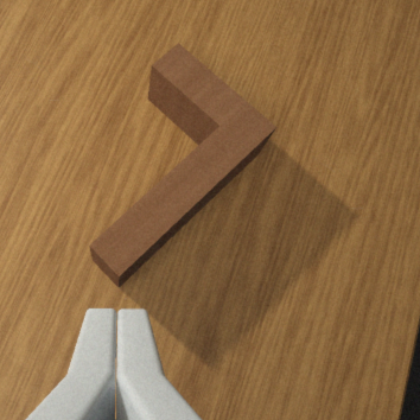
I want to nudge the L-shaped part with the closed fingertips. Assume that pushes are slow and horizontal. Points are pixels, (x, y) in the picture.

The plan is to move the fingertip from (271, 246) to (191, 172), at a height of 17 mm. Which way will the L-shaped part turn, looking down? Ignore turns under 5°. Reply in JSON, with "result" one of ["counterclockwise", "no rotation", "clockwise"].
{"result": "no rotation"}
